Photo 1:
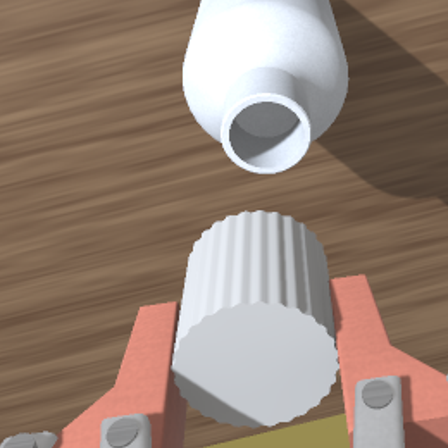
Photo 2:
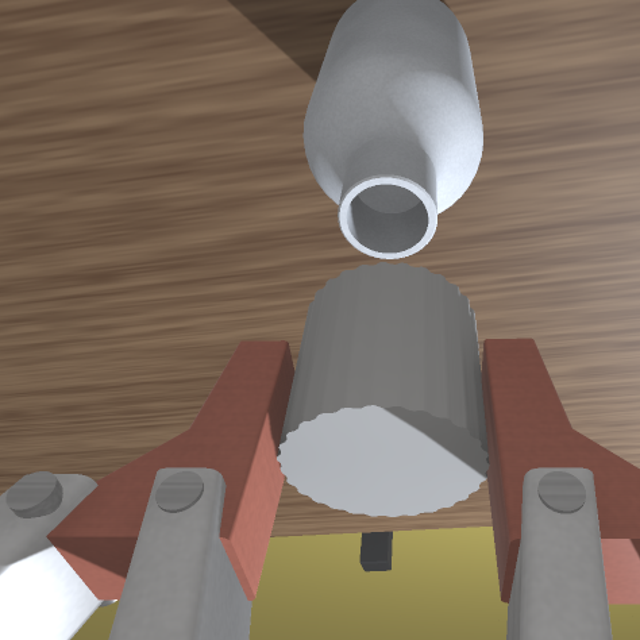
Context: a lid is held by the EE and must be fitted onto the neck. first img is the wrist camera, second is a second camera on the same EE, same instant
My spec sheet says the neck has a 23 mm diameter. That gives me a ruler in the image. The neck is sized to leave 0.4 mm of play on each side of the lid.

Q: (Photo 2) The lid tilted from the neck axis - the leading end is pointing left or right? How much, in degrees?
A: 0 degrees
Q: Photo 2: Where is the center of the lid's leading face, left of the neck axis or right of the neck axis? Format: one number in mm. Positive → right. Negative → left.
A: 2
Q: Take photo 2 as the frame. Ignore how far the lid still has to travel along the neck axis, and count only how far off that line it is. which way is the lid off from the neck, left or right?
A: right
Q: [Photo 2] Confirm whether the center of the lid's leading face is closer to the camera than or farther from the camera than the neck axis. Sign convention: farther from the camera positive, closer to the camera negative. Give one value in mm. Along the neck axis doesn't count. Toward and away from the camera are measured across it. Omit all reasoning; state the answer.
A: -8
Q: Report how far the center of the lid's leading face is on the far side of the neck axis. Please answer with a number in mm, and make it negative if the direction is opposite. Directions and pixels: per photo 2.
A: -8
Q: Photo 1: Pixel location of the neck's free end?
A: (266, 135)
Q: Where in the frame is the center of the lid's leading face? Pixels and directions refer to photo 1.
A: (257, 268)
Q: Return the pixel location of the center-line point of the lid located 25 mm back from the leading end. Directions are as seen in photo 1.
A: (256, 363)
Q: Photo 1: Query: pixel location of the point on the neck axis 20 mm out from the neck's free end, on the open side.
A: (267, 176)
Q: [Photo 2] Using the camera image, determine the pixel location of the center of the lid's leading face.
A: (391, 328)
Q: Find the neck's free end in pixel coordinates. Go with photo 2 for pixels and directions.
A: (387, 220)
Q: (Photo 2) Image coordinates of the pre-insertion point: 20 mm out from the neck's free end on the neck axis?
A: (383, 276)
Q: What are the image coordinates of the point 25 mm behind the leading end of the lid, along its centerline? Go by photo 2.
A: (384, 462)
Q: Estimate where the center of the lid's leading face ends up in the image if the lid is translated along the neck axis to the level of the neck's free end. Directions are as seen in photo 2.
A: (399, 190)
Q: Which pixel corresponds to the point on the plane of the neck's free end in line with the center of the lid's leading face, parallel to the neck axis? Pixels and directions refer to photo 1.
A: (259, 163)
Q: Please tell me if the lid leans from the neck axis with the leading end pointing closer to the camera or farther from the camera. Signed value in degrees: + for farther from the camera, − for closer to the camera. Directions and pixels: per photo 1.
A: 0
